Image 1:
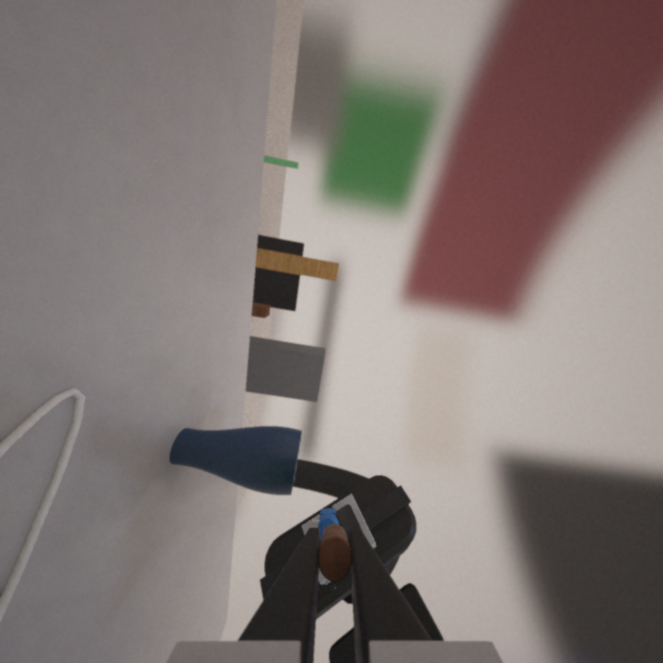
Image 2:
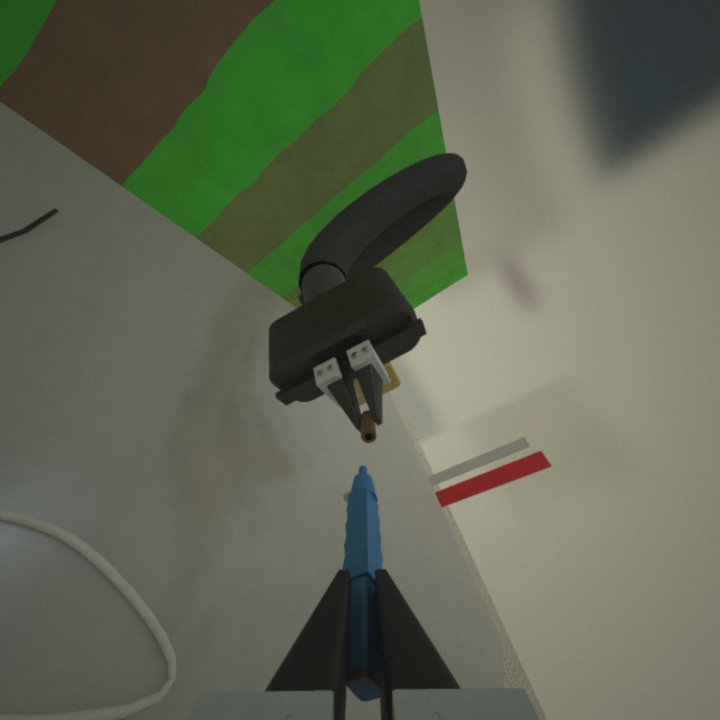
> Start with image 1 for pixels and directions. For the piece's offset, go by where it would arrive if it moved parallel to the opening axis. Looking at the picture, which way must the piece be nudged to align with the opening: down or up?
Up
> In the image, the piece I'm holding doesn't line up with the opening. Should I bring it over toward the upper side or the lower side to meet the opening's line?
upper
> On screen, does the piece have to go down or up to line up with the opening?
Up
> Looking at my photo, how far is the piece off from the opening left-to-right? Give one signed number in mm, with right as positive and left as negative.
-2.9 mm
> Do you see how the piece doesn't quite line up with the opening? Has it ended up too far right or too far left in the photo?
It's ended up too far left.
